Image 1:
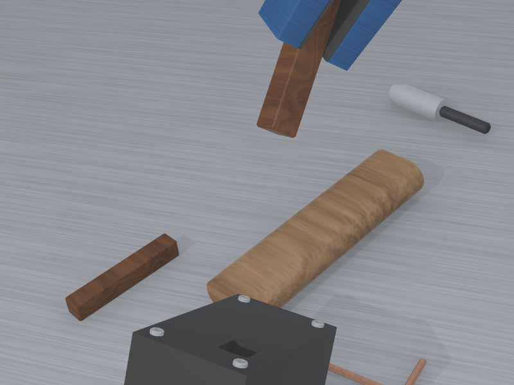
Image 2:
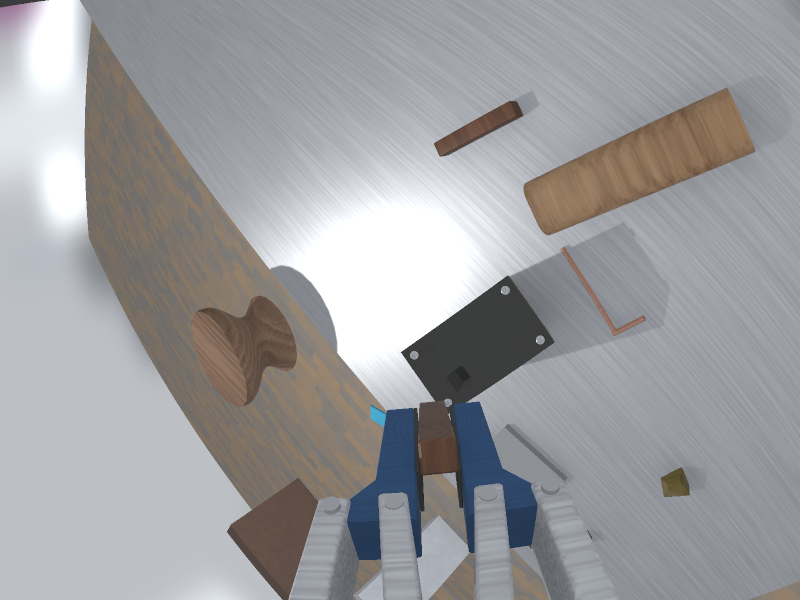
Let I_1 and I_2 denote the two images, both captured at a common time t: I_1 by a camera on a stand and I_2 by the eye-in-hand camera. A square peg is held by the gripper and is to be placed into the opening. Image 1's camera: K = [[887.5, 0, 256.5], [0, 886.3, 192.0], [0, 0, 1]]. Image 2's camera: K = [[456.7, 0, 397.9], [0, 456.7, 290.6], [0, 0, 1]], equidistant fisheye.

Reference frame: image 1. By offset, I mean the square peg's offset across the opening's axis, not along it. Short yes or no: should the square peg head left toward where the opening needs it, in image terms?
No
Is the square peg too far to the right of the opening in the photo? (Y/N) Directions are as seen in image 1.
N
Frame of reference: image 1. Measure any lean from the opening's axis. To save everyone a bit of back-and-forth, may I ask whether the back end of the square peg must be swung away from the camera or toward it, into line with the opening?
Toward
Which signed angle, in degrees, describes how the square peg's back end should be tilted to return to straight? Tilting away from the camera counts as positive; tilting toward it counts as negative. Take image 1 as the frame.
-11°
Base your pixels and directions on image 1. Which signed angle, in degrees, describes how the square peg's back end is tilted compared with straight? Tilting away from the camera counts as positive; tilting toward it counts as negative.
+11°
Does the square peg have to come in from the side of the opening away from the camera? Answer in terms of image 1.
Yes
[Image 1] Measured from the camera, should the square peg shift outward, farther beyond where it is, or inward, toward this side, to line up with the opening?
Inward
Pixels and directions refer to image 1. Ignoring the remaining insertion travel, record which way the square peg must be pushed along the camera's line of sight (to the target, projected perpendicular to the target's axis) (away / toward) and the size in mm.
Toward, 1 mm
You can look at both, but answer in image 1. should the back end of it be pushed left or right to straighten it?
left
